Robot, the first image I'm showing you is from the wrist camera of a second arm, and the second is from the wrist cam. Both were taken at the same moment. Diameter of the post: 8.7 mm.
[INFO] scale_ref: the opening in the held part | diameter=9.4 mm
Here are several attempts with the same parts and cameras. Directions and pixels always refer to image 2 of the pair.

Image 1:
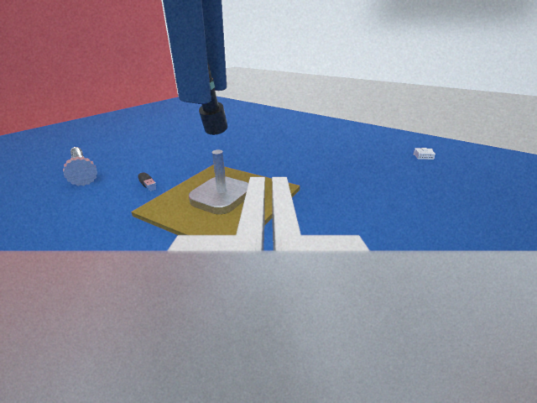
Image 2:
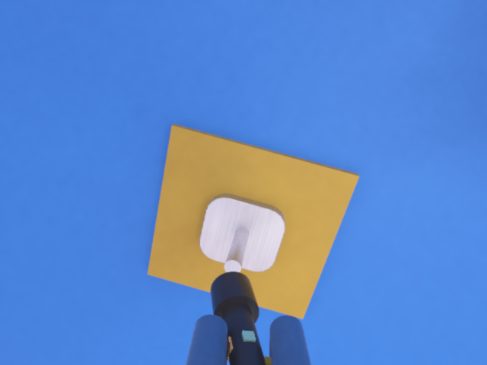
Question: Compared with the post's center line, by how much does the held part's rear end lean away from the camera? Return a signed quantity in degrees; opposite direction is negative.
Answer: -4.6
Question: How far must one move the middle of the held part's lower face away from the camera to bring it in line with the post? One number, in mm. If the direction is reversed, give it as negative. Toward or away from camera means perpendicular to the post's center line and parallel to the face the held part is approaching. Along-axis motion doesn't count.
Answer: 3.3
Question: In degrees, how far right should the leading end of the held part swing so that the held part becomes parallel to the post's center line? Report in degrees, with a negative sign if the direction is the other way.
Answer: 16.4

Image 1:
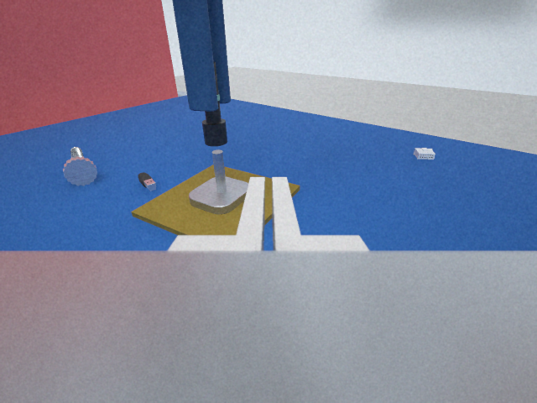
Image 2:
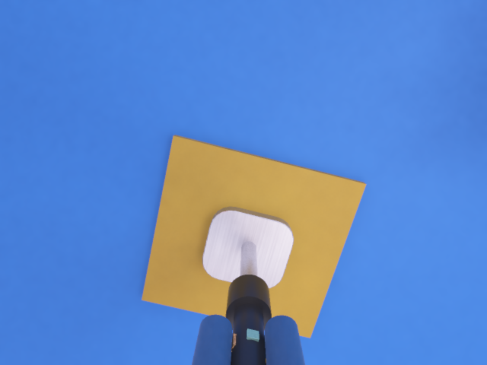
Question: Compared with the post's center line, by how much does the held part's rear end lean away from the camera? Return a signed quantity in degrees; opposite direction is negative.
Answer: 0.0
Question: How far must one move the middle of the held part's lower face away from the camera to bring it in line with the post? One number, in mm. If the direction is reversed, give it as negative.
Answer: 0.0
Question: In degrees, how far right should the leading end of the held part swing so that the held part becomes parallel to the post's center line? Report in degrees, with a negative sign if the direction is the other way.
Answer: 0.0

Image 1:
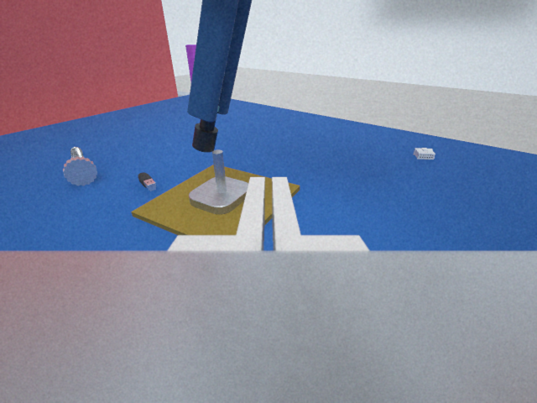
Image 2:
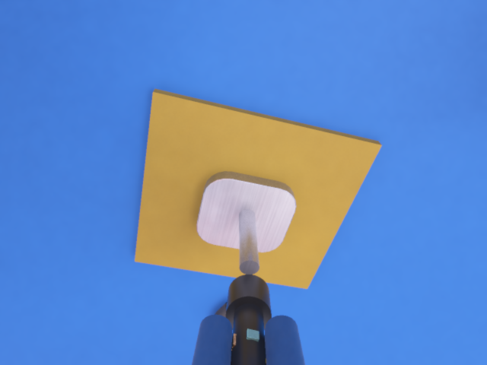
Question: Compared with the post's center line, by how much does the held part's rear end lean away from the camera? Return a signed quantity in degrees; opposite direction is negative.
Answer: -17.5
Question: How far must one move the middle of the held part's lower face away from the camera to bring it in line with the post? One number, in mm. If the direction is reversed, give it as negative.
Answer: -12.4
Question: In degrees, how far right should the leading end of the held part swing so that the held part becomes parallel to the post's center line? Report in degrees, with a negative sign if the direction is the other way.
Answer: -1.4

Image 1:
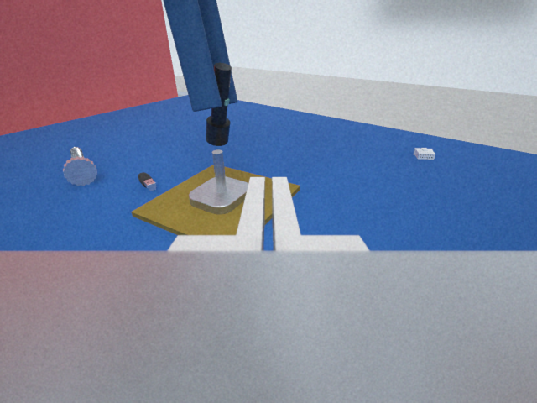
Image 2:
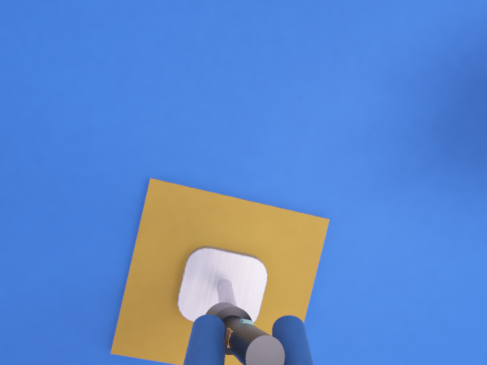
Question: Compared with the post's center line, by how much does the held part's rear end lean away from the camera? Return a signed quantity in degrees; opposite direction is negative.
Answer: -14.1
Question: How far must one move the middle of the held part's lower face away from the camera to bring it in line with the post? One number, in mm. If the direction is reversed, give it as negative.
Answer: -0.4
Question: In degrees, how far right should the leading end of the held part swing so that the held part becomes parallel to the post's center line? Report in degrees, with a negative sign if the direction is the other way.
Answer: 10.9
